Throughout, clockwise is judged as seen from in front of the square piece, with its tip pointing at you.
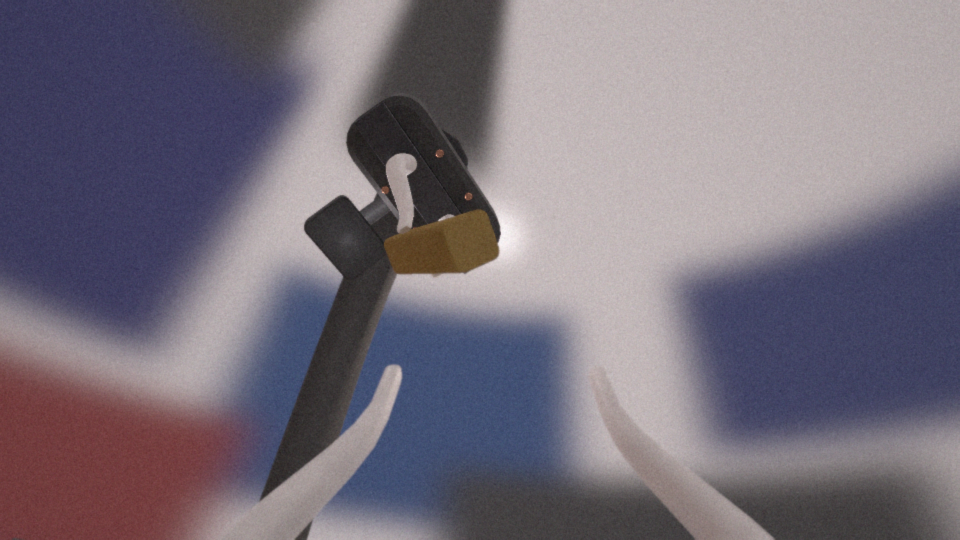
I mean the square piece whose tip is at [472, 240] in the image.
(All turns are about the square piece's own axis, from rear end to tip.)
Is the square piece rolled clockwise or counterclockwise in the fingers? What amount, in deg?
19.2° clockwise

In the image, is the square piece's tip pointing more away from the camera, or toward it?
Toward
